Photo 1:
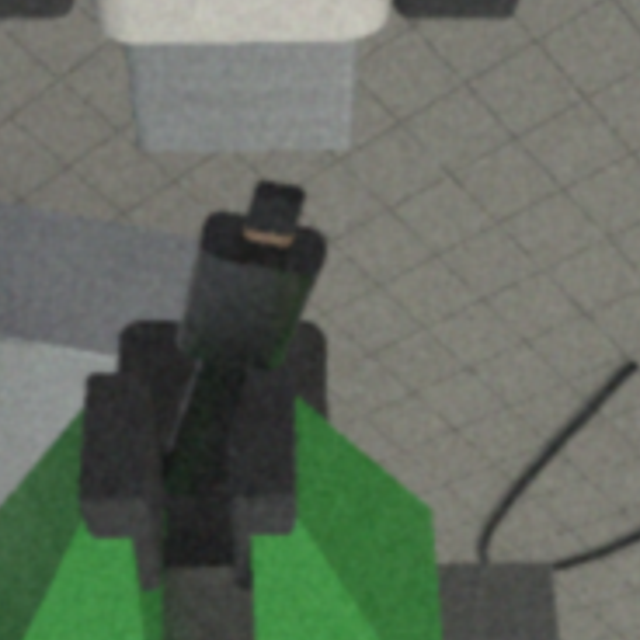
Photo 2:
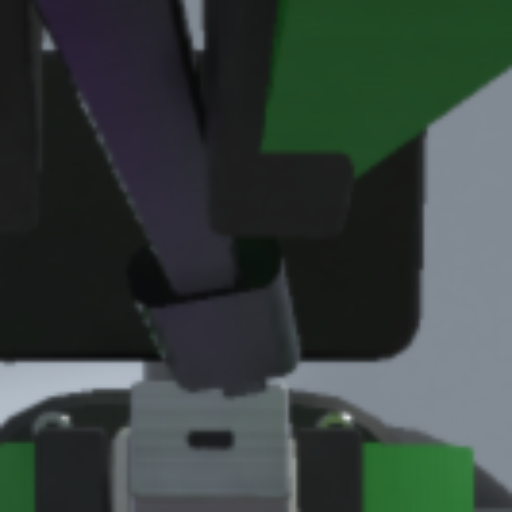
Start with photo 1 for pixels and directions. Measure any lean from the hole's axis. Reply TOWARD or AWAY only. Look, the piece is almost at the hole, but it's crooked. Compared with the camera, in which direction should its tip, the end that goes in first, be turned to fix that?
AWAY
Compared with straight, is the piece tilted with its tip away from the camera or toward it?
It's tilted with its tip toward the camera.
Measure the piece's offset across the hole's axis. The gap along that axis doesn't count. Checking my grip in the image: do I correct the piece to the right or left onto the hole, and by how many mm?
Left, 2 mm
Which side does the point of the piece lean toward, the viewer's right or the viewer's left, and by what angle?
The viewer's right, 9°
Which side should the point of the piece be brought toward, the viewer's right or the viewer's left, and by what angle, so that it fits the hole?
The viewer's left, 9°
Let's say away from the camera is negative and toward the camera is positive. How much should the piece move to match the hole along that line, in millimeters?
+1 mm
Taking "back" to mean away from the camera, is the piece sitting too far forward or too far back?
too far back
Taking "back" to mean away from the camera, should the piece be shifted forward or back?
forward
